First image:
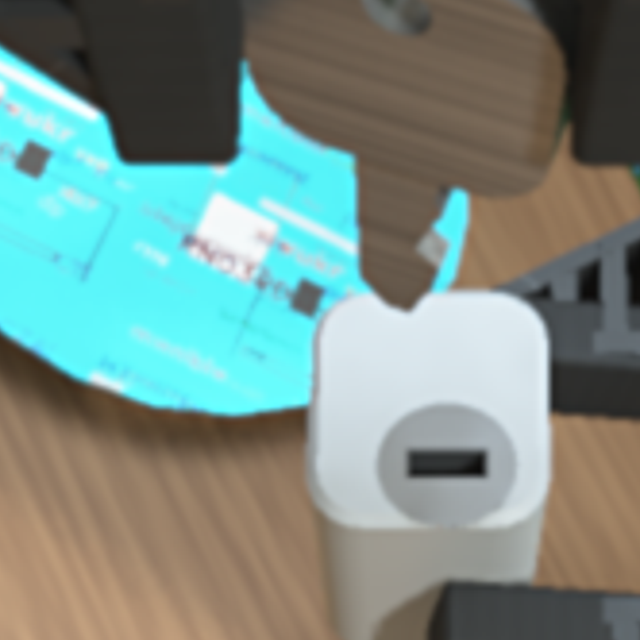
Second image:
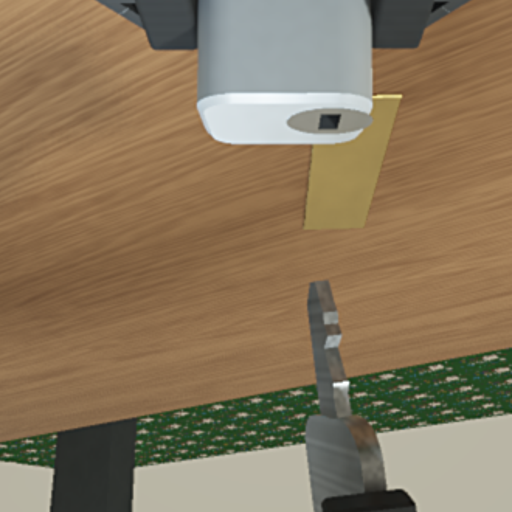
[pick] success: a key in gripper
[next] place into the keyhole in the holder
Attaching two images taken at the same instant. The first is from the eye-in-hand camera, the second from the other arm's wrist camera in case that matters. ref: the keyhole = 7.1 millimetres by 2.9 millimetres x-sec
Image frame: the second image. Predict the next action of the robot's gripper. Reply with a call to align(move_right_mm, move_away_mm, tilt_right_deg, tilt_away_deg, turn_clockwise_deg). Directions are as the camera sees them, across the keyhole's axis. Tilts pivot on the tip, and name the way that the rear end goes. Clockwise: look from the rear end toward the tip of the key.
align(1.6, -3.5, -7, 0, -20)
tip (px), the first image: [403, 297]
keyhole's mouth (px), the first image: [446, 464]
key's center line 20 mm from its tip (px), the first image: [405, 143]
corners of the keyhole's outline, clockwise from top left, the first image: [406, 450], [487, 450], [487, 479], [406, 479]
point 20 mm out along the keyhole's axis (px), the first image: [451, 334]
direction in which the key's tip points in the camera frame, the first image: [0.03, 0.22, 0.98]
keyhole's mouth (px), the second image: [329, 121]
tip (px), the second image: [319, 281]
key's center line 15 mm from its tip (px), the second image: [332, 385]
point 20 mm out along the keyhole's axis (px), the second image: [330, 260]
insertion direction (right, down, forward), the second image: [0.00, -1.00, 0.09]
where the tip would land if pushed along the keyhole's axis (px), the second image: [318, 129]
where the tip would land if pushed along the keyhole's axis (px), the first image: [405, 450]
